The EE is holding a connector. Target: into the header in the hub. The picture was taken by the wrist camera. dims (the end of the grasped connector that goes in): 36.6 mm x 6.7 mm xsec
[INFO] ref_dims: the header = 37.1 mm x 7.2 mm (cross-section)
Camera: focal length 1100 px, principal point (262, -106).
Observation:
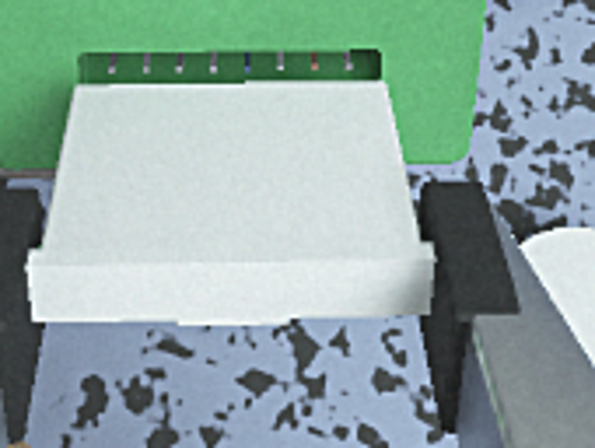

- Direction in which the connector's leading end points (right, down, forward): [-0.03, -0.44, 0.90]
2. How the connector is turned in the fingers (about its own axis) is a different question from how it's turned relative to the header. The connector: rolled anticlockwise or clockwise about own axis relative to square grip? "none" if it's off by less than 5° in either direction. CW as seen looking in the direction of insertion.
none
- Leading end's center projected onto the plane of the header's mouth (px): (230, 75)
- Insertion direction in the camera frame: [-0.03, -0.44, 0.90]
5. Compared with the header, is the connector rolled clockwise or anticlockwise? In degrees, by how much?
0°
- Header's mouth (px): (230, 75)
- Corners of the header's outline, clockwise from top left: (76, 53), (382, 49), (379, 97), (80, 101)
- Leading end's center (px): (230, 105)
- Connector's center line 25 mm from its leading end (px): (232, 261)
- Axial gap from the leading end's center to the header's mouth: 5.9 mm
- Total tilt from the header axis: 0°
